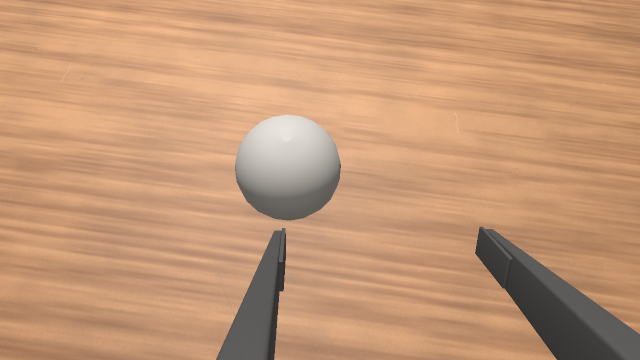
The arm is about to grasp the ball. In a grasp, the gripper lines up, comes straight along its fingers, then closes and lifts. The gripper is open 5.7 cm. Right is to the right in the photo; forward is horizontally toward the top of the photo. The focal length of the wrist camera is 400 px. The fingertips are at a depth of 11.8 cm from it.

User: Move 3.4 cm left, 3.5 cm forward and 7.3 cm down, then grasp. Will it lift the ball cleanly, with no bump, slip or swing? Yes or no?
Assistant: No

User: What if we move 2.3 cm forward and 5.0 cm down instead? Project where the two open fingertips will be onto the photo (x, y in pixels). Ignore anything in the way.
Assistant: (292, 233) and (422, 232)

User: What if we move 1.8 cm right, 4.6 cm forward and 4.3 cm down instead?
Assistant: (335, 179) and (460, 179)

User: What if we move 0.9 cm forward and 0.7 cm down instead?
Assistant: (287, 224) and (463, 223)

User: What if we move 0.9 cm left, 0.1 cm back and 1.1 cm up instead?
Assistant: (248, 231) and (458, 229)
